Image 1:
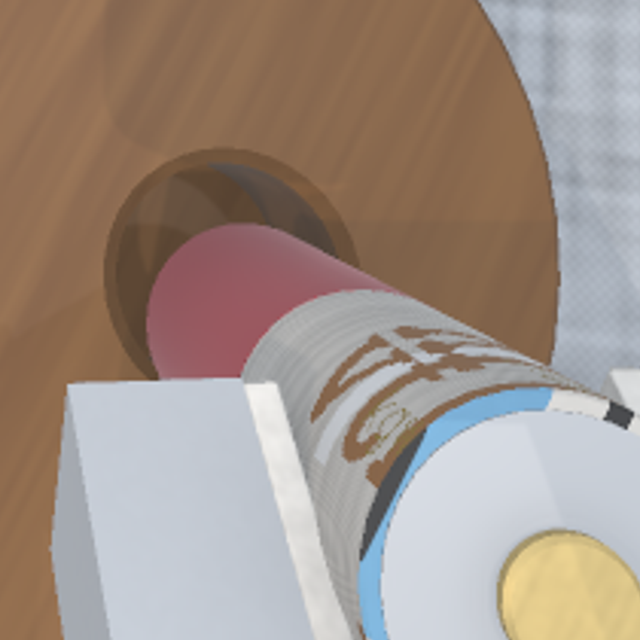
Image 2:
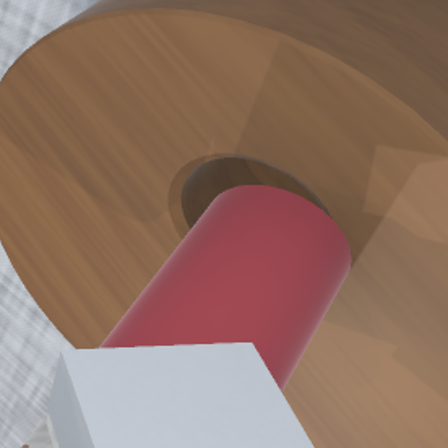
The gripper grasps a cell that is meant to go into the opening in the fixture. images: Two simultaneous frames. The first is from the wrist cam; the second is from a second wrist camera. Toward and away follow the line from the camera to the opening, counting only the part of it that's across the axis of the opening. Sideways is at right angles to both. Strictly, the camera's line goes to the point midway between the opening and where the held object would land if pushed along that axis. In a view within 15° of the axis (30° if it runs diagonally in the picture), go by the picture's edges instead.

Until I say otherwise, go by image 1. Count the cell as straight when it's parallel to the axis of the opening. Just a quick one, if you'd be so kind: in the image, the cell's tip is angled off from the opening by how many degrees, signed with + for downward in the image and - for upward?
-4.0°
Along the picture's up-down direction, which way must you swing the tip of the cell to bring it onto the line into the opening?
Downward
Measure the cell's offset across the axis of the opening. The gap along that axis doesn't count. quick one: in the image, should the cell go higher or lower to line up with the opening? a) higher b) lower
a
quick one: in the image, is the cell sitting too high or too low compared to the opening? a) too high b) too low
b
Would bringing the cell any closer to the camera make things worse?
No
